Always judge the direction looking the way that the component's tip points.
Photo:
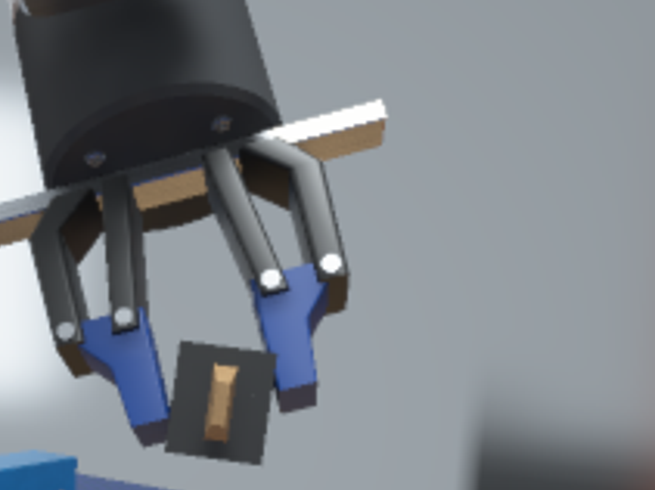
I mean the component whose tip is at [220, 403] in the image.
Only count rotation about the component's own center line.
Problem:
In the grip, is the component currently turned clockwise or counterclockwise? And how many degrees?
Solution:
counterclockwise, 22°
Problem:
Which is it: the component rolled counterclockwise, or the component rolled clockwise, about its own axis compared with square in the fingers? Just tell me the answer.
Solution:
counterclockwise
